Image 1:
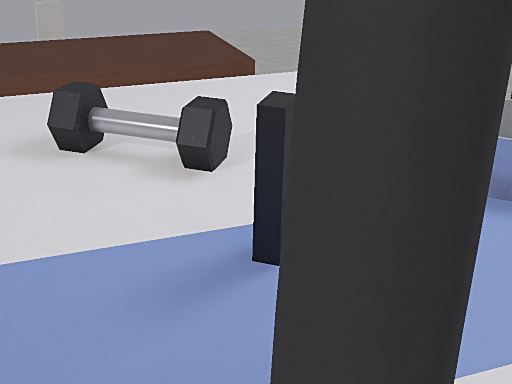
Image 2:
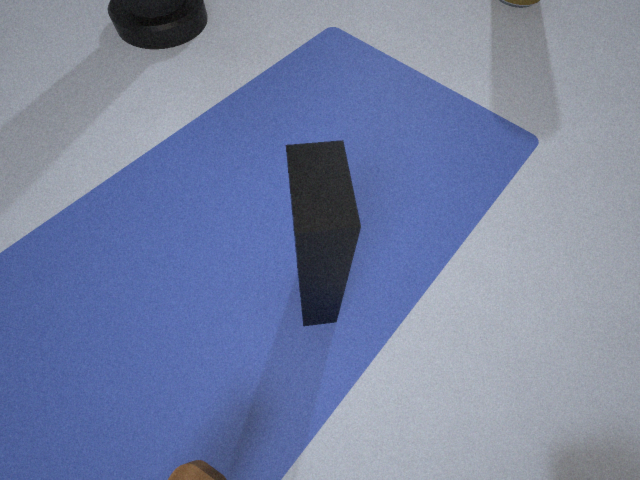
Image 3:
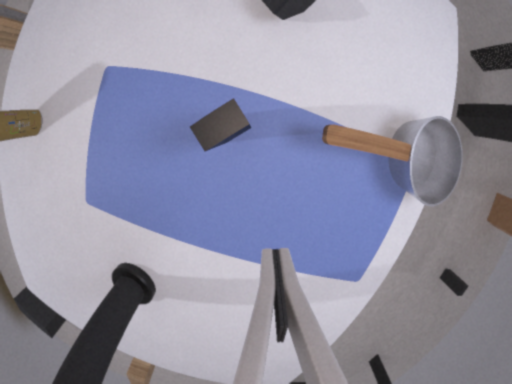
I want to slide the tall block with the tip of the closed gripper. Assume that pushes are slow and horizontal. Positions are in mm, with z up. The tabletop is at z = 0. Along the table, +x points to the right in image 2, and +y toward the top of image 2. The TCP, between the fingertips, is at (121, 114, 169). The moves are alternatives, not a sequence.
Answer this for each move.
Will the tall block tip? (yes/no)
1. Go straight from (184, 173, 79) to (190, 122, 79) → yes
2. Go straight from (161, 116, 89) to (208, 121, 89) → yes
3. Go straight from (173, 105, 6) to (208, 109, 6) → no
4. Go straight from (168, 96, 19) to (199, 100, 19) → no
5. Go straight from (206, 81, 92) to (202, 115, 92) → yes
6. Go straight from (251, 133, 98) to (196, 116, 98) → yes
